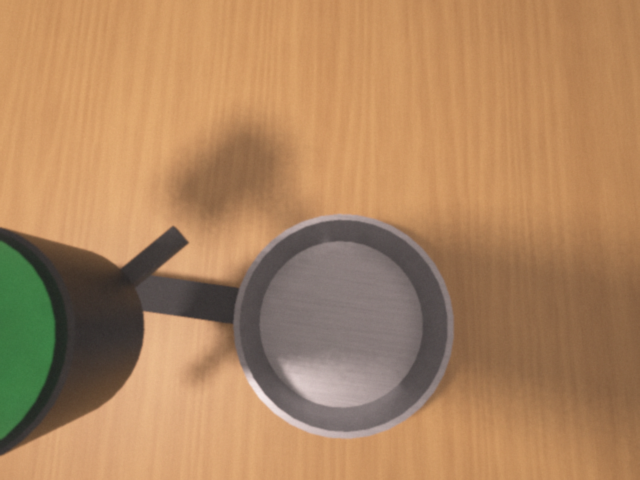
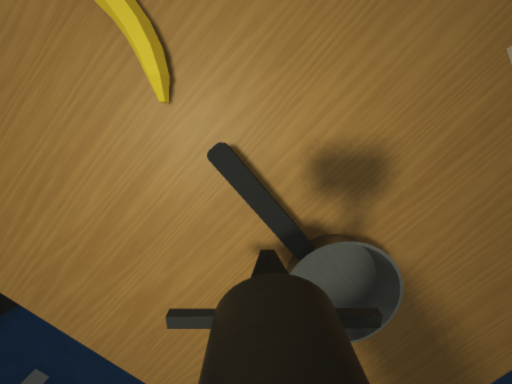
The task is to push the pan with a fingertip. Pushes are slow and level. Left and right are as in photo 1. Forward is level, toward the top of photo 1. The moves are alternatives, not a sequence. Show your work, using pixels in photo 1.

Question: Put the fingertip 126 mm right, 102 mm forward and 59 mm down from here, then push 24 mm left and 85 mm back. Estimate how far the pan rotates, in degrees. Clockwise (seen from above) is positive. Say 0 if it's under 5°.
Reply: Center of mass: (319, 318)
Path: (361, 172) to (326, 297)
Looking along the push, its line passes 1 mm left of the center of mass.
That leaves almost no lever to turn it.
Answer: 0

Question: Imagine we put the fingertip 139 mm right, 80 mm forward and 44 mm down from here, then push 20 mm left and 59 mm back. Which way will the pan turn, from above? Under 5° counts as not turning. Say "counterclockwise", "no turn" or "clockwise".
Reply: Center of mass: (319, 318)
Path: (385, 197) to (355, 290)
Looking along the push, its line passes 16 mm left of the center of mass.
Pushing on the left turns it clockwise.
Answer: clockwise

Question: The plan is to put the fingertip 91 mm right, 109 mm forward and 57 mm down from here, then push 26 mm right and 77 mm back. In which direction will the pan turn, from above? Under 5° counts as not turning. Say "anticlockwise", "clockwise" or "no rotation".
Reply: Center of mass: (319, 318)
Path: (310, 162) to (350, 275)
Looking along the push, its line passes 28 mm left of the center of mass.
Pushing on the left turns it clockwise.
Answer: clockwise
